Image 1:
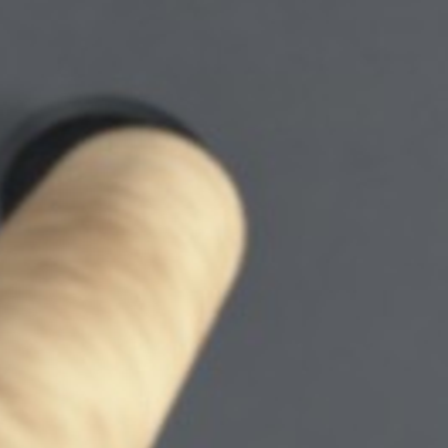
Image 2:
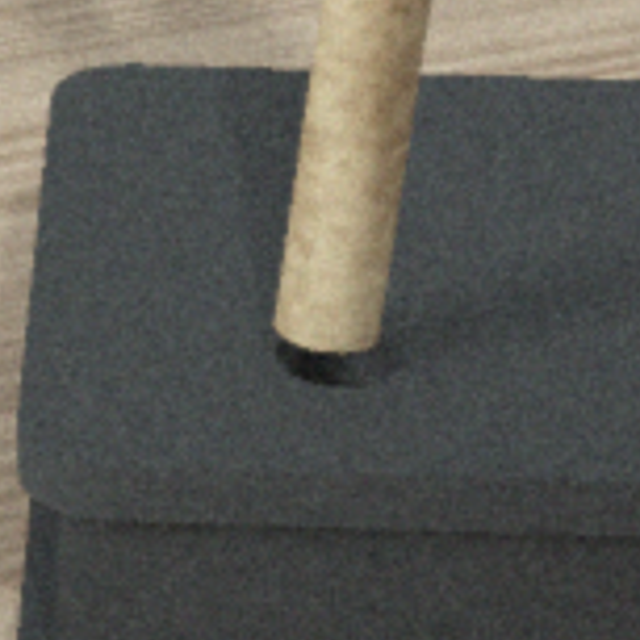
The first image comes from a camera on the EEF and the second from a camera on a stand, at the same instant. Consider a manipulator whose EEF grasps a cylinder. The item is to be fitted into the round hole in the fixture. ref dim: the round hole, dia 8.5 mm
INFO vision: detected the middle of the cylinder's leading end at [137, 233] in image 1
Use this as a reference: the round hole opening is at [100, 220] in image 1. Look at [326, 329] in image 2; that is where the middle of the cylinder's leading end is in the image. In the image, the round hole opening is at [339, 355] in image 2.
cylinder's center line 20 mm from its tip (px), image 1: [66, 337]
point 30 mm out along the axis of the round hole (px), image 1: [91, 387]
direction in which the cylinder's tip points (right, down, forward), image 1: [0.22, -0.28, 0.94]
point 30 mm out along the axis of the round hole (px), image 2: [357, 8]
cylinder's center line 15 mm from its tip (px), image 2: [353, 153]
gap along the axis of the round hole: 0.28 cm
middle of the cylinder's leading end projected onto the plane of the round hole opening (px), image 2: [325, 360]
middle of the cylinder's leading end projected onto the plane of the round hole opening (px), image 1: [137, 220]

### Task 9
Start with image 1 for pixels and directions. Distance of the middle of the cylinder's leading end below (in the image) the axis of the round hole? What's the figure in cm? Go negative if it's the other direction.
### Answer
0.00
